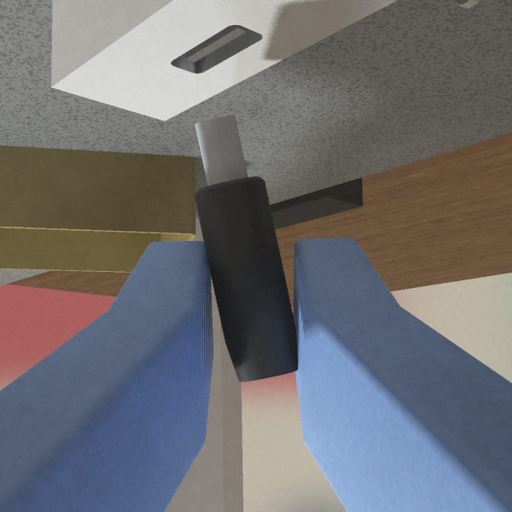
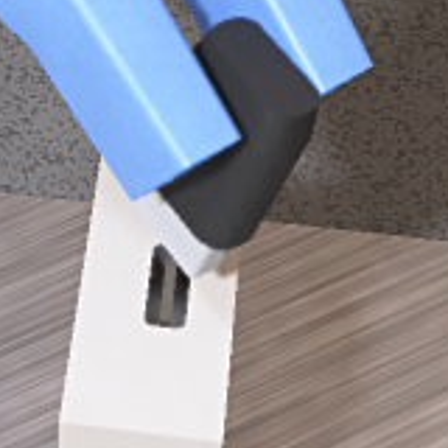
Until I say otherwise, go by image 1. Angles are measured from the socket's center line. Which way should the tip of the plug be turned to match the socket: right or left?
Right
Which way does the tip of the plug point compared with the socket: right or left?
Left
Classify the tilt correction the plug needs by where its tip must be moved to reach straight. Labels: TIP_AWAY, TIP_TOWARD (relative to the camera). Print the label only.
TIP_AWAY
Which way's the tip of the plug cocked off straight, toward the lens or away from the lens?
Toward
